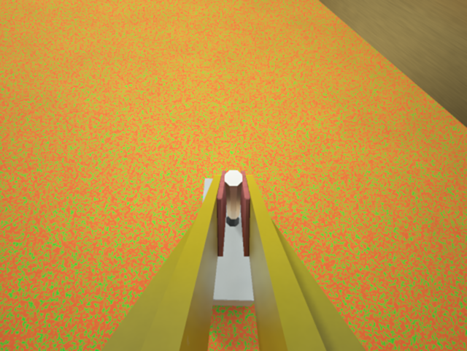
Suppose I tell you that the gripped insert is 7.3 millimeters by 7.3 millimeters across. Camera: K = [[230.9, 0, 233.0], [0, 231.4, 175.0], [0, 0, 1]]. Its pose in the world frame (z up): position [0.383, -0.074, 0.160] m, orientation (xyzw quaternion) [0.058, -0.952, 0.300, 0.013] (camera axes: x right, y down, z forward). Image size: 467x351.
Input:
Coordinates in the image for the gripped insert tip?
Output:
[233, 213]
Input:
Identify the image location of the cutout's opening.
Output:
[232, 220]
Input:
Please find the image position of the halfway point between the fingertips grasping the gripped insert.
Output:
[233, 191]
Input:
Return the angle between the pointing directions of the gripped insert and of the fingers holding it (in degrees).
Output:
40°
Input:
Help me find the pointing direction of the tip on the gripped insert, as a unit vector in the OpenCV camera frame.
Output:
[0.00, 0.44, 0.90]
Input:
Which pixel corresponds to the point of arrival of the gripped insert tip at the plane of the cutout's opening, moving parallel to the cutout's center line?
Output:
[233, 216]
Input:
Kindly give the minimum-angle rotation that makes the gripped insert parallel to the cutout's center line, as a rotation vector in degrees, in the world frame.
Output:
[9, -2, 0]
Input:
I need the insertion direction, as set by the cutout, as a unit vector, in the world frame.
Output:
[0.00, 0.00, -1.00]
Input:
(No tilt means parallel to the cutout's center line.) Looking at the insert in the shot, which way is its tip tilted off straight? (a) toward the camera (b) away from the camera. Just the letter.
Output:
b
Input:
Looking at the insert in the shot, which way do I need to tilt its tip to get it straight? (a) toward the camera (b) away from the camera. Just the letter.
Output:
a
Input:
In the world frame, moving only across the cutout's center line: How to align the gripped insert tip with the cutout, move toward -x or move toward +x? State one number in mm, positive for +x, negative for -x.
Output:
-0.1
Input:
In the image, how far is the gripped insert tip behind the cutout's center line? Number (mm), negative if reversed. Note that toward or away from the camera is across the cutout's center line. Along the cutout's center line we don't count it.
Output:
2.6
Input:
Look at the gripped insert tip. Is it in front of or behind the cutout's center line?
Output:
behind
